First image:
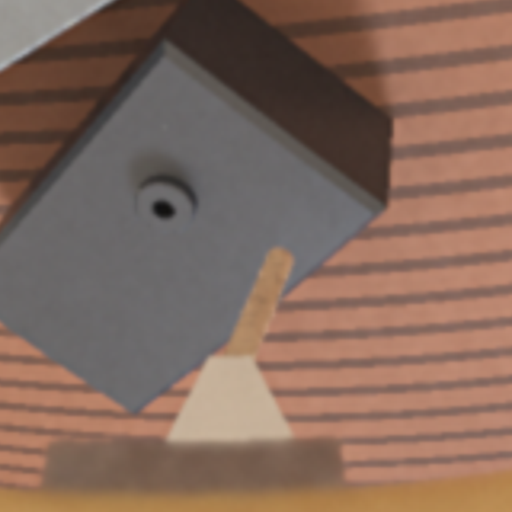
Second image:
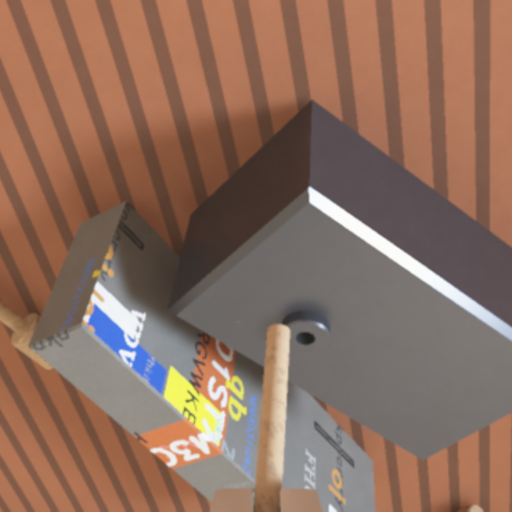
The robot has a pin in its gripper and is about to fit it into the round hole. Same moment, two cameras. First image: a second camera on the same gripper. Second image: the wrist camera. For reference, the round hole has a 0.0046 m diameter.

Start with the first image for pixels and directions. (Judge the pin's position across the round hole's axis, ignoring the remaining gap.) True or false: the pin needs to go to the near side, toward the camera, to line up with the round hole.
False

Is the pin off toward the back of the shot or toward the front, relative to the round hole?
Toward the front

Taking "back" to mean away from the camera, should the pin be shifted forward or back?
back

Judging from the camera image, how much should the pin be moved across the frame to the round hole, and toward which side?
22 mm toward the left

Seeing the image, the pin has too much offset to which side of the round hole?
The right

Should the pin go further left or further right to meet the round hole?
left

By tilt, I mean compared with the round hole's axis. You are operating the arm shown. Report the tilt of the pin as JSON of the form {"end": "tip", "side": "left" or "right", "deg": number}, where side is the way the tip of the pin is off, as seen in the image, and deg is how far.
{"end": "tip", "side": "right", "deg": 5.6}

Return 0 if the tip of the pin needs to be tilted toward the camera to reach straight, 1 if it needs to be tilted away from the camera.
1

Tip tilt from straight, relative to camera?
1.7° toward the camera.

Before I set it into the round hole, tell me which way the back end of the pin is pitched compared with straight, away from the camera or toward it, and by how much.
Away from the camera by 1.7°
